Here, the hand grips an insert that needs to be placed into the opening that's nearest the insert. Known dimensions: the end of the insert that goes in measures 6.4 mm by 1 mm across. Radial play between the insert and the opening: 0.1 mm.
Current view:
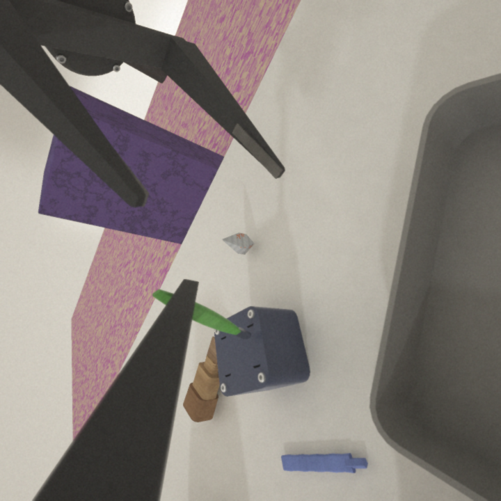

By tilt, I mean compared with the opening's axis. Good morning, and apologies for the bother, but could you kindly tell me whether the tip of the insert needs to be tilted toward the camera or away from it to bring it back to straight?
Toward
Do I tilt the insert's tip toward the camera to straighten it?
Yes.
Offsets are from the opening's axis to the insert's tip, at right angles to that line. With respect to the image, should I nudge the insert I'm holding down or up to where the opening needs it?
up
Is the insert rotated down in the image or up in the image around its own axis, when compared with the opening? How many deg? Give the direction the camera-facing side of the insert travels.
Hard to tell from this view: probably between 42° up and 7° up. A closer look or another angle would help.
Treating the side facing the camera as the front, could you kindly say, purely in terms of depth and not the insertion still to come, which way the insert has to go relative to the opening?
Toward the back
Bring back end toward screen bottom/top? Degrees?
Toward screen bottom, 13°
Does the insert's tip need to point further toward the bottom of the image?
No
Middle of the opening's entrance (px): (250, 325)
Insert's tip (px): (249, 337)
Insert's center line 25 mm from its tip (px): (227, 326)
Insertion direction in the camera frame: [0.77, 0.18, 0.62]
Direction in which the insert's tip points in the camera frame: [0.48, 0.45, 0.75]
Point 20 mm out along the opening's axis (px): (223, 325)
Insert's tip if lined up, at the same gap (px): (248, 325)
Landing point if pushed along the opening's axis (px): (251, 337)
